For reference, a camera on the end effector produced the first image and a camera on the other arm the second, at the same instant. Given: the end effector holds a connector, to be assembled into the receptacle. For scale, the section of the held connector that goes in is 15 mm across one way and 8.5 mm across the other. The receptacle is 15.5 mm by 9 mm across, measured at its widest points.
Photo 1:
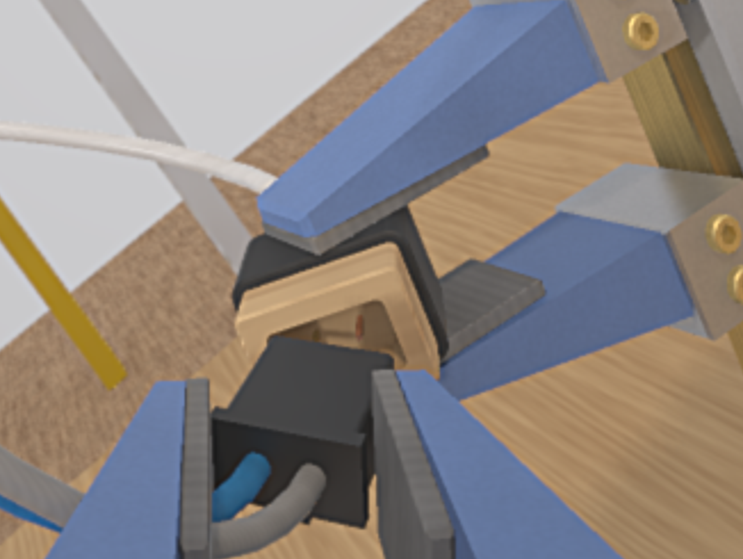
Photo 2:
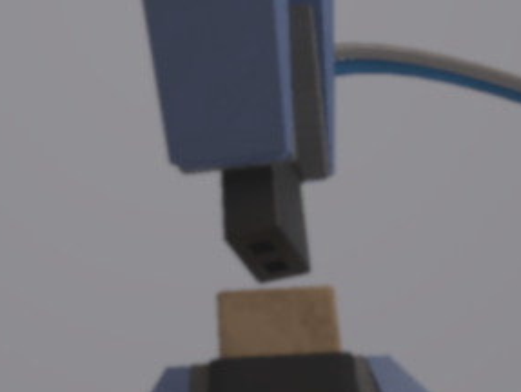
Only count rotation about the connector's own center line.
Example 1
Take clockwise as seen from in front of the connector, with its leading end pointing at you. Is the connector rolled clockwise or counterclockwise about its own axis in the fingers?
clockwise

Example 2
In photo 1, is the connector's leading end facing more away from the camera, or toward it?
away
